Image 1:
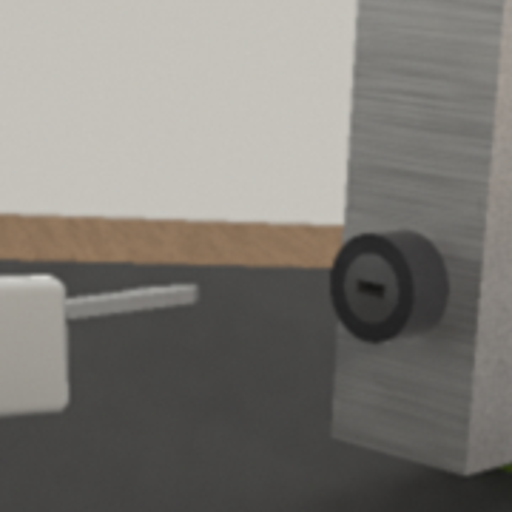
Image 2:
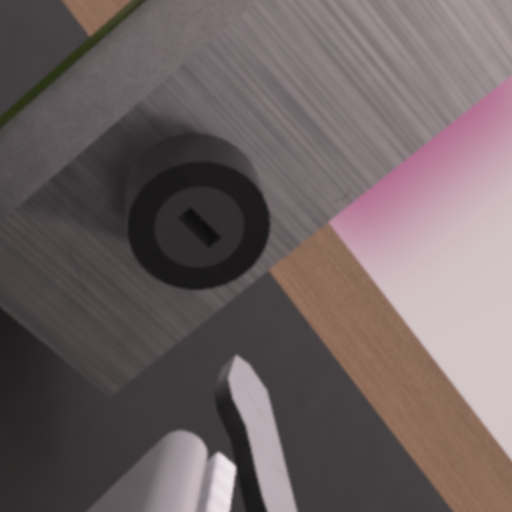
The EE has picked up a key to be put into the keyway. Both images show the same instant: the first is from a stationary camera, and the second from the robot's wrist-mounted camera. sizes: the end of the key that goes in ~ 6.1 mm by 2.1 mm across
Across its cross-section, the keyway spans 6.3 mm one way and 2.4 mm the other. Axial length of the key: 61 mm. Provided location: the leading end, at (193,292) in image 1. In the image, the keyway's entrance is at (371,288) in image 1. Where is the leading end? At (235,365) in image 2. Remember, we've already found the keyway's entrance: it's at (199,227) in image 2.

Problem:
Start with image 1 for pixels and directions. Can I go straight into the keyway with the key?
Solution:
Not yet. Roll the key 6° clockwise, as seen from its rear end. Move the key 3.1 mm down in the image and 1.9 mm toward the camera. Then guide it straight in.
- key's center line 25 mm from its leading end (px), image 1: (67,308)
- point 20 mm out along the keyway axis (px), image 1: (292,299)
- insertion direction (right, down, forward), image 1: [0.58, -0.18, 0.79]
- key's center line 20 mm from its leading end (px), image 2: (261,486)
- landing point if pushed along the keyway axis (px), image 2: (200,202)
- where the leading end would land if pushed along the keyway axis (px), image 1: (360,271)
